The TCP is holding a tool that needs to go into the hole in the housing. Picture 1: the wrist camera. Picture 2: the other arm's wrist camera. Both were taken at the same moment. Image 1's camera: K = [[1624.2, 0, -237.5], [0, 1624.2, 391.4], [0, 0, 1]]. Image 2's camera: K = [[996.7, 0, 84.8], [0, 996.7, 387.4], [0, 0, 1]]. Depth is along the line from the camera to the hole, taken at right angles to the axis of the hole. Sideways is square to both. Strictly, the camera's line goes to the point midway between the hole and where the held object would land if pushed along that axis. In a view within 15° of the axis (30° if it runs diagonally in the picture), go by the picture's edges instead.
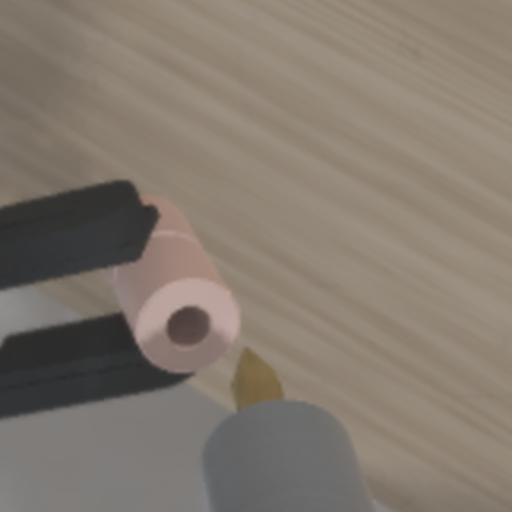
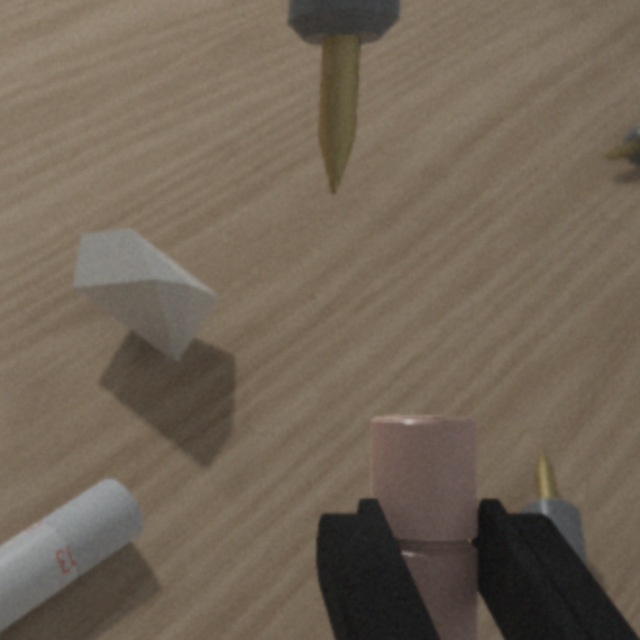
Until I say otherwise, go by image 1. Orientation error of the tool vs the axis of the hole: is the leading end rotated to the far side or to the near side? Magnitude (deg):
1° to the near side
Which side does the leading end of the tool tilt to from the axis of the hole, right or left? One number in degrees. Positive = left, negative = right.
-7
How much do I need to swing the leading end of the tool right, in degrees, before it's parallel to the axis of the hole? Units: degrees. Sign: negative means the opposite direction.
-7
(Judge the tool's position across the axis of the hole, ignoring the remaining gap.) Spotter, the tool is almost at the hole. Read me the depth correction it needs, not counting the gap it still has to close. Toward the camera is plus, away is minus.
-9.7 mm
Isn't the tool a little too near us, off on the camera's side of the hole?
Yes
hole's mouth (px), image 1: (188, 327)
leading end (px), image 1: (245, 349)
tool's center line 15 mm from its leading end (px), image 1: (267, 429)
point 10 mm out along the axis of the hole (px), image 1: (208, 364)
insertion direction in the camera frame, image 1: [0.01, -0.45, 0.89]
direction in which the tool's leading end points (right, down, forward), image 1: [0.12, -0.52, 0.85]
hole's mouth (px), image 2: (423, 417)
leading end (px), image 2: (333, 193)
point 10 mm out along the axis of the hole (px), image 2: (423, 335)
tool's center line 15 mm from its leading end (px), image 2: (340, 69)
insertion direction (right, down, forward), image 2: [0.01, 1.00, 0.01]
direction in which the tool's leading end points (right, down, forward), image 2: [-0.02, 0.99, 0.14]
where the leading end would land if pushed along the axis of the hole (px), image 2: (334, 417)
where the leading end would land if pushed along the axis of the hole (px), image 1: (185, 246)
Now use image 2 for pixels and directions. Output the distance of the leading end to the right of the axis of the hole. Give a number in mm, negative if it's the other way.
-10.5
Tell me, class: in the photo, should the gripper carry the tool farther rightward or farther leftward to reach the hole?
It should carry it farther rightward.
